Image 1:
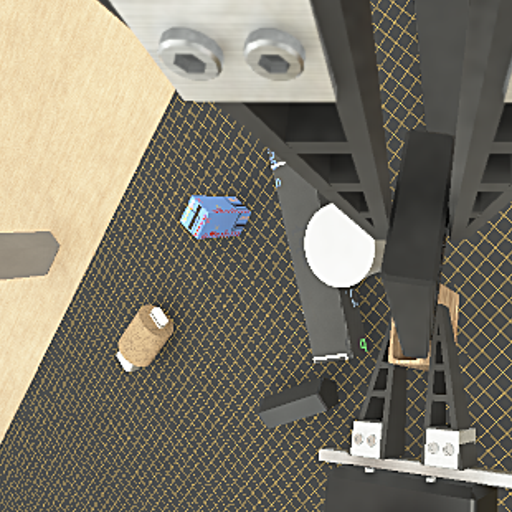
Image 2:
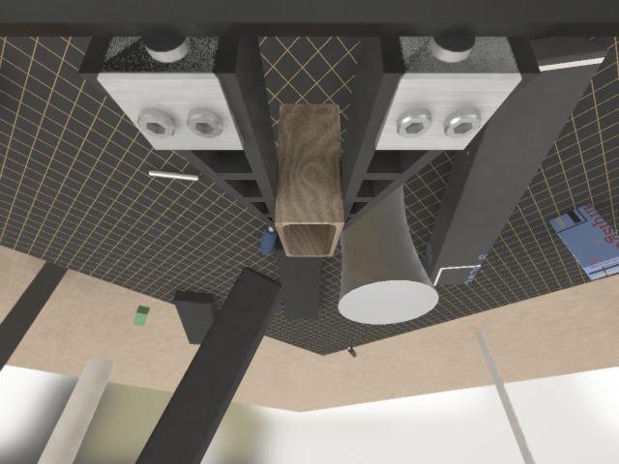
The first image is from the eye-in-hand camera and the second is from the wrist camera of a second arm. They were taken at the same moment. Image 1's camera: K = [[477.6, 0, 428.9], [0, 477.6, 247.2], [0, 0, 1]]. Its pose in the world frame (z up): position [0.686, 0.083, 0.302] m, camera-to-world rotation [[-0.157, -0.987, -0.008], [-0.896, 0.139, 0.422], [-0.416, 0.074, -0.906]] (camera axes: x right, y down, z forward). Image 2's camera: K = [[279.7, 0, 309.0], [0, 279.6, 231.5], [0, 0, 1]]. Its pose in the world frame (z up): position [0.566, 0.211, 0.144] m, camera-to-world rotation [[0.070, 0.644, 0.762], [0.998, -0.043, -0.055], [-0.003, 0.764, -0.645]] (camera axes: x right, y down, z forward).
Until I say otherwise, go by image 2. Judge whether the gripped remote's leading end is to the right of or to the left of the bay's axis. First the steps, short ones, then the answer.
Tip at [269, 279], bay at [309, 243]
Gap along the axis ≈ 14.1 mm
Pushed straight in, it lands at [271, 241]
Its miss has a component of 38.5 px to the left
Scale that way ≈ 2.71 px/mm
Offset = 38.5 / 2.71 = 14.2 mm
=> Left

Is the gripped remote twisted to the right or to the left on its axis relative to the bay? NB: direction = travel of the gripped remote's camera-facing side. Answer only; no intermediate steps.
Right

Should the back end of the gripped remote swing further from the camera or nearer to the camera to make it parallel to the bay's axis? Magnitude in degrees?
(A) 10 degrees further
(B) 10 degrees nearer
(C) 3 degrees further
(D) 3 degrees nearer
D

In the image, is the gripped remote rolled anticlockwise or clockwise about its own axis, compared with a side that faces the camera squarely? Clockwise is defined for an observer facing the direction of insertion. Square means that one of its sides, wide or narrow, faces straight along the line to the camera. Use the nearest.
Anticlockwise

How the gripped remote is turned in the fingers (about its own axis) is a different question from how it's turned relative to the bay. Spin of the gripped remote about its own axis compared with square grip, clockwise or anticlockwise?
Clockwise

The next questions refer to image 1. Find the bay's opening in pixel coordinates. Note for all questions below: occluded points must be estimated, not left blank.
[409, 318]

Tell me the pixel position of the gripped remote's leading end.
[420, 318]

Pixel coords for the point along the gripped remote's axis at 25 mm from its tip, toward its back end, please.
[420, 307]

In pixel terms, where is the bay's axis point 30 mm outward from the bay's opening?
[380, 306]

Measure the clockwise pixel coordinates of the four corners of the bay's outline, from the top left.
[398, 280], [426, 278], [420, 360], [391, 359]

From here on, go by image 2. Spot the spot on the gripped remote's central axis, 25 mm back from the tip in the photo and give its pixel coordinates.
[233, 348]

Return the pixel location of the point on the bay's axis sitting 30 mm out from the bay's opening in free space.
[309, 327]

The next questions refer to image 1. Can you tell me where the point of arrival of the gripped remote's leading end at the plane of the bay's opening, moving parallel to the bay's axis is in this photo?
[432, 323]
